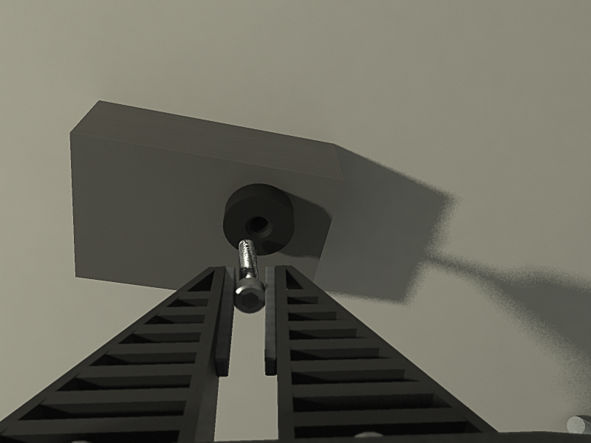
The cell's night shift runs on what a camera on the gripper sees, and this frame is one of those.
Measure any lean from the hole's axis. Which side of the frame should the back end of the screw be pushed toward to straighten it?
Left
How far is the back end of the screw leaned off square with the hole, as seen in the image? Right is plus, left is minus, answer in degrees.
3°
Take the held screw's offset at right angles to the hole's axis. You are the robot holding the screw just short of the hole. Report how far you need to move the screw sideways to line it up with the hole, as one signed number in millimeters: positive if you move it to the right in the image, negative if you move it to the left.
+3 mm
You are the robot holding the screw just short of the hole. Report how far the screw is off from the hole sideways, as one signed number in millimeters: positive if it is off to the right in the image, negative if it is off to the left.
-3 mm
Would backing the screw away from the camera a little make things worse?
Yes
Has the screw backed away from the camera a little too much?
Yes
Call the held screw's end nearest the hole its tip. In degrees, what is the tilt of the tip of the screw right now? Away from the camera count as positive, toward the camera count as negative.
+13°
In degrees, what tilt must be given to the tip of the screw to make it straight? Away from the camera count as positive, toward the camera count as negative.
-13°
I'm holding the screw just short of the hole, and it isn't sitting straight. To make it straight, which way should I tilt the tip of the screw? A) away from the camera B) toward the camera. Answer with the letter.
B
